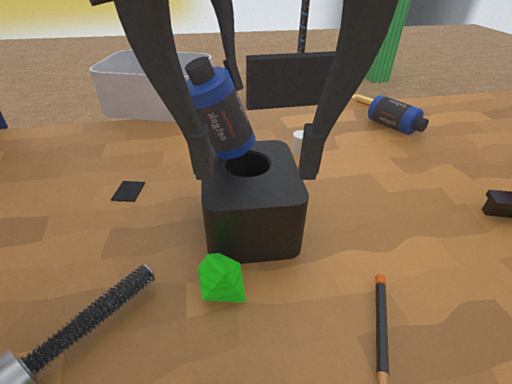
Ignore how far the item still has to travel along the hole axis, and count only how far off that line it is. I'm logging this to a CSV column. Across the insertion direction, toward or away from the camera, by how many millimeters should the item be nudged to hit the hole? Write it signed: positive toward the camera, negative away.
14
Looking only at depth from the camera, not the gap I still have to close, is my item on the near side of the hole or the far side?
It's on the far side.
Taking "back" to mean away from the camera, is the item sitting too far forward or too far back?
too far back
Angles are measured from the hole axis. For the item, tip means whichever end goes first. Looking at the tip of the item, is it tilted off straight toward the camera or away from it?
Away
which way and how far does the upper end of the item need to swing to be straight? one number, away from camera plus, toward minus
+6°
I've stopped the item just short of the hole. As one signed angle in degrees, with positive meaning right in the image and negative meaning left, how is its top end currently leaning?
-20°
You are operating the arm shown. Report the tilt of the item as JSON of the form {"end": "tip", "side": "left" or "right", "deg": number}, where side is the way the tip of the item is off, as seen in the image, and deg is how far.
{"end": "tip", "side": "right", "deg": 20}
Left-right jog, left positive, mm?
-9 mm
